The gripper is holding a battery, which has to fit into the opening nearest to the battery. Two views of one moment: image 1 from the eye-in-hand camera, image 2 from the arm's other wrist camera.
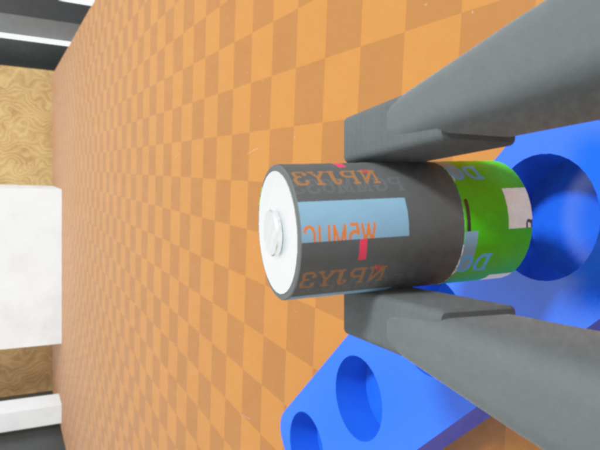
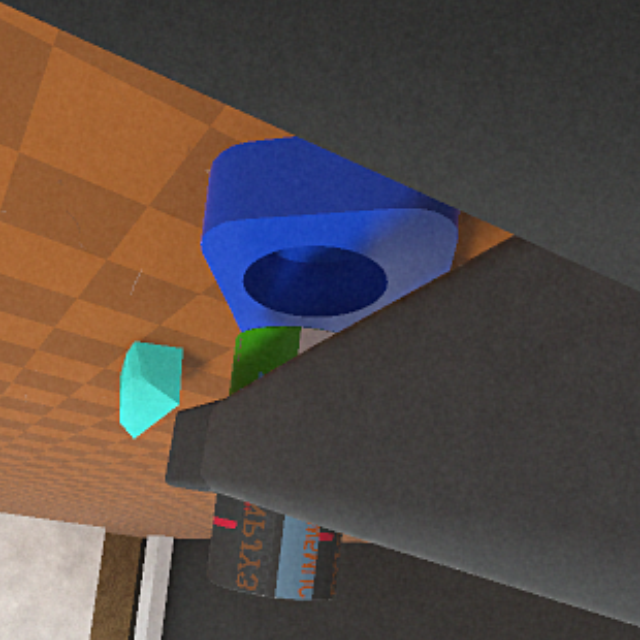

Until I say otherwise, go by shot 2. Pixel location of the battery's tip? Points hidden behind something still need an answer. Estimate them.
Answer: (299, 343)

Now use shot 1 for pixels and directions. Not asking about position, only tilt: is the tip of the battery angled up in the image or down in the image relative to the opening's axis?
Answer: Up

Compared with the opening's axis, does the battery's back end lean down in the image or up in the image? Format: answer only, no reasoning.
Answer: Down

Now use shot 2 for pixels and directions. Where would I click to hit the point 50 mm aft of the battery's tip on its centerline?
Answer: (269, 586)

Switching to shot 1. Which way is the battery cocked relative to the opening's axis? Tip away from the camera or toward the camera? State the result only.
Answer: Toward

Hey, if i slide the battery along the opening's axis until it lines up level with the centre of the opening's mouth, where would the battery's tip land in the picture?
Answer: (525, 219)

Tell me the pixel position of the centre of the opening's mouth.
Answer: (540, 217)

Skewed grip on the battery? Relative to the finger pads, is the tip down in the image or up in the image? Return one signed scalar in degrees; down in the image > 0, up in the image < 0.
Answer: -3

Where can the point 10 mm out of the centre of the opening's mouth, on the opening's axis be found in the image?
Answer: (509, 217)

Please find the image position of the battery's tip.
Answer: (491, 219)

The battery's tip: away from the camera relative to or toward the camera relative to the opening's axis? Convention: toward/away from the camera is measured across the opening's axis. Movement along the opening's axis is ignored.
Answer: Away

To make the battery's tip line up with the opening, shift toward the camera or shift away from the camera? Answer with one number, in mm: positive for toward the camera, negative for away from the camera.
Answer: 4.1

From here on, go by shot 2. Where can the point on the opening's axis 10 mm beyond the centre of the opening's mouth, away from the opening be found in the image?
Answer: (309, 332)

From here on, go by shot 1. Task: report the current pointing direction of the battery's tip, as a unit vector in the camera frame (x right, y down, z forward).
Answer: [0.94, -0.05, 0.34]

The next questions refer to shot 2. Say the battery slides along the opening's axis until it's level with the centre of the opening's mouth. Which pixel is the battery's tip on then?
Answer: (303, 294)

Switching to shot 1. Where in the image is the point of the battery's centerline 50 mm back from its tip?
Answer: (276, 232)

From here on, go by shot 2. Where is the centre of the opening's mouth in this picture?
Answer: (313, 285)
